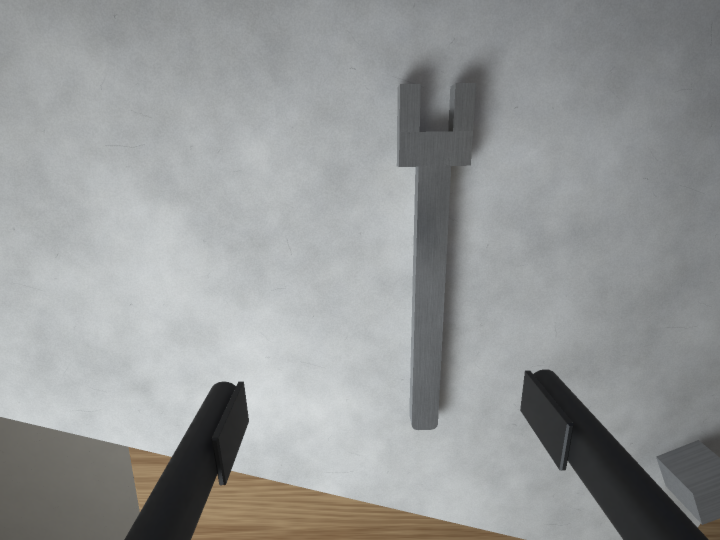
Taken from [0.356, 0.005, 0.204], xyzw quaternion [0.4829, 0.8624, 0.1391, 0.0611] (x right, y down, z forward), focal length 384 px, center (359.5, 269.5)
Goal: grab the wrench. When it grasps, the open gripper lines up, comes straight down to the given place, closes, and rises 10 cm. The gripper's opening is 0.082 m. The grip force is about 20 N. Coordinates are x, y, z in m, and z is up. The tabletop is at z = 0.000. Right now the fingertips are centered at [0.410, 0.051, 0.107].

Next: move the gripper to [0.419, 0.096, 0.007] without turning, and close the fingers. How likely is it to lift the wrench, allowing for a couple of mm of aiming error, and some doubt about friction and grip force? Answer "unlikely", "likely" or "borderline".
borderline
